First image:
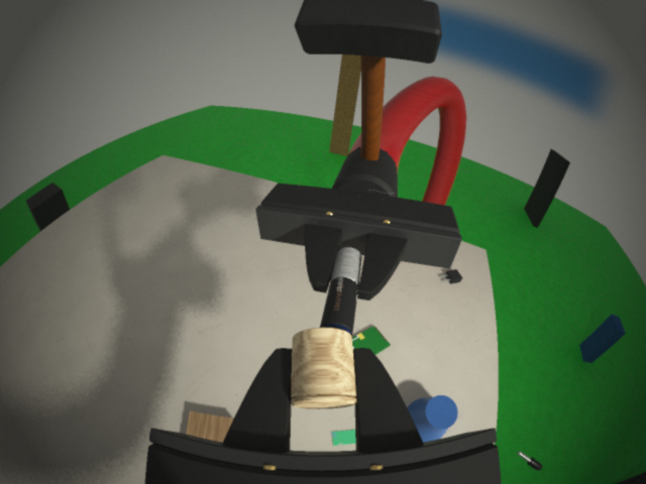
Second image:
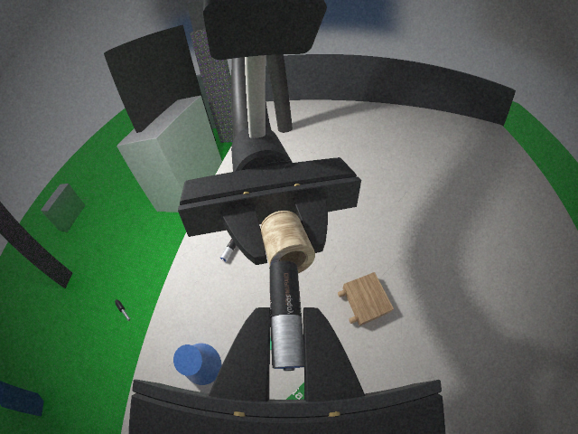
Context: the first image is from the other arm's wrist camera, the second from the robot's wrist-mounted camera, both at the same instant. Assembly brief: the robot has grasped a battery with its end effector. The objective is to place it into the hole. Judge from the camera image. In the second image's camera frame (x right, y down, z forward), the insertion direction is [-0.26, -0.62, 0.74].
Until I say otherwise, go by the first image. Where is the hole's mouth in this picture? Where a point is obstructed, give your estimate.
x=322, y=338
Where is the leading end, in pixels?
x=335, y=333
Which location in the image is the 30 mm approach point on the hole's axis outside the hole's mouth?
x=320, y=279
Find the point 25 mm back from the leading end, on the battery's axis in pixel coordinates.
x=343, y=290
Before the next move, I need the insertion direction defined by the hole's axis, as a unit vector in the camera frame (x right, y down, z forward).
[0.03, 0.74, -0.67]
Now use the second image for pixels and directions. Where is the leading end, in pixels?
x=283, y=267
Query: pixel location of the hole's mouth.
x=293, y=261
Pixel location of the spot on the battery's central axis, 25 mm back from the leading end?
x=285, y=314
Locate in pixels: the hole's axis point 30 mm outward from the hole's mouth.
x=311, y=311
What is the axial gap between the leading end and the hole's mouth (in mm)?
2.3
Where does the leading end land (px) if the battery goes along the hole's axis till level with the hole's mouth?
x=282, y=263
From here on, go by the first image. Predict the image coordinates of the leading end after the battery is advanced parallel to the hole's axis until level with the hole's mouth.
x=335, y=337
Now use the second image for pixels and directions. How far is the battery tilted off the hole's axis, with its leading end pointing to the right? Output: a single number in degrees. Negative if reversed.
14
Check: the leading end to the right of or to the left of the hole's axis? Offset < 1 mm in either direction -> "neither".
left
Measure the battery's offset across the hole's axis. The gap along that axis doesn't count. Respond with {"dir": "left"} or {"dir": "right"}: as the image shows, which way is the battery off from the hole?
{"dir": "left"}
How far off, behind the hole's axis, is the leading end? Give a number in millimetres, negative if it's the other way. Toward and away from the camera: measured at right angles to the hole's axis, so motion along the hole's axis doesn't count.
-1.3
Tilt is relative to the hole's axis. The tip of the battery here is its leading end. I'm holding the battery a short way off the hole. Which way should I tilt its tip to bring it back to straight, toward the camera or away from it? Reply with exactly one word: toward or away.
away
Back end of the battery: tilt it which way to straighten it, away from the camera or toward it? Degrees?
Toward the camera, 8°
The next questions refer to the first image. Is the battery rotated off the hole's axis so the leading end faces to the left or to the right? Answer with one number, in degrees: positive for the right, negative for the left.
-12
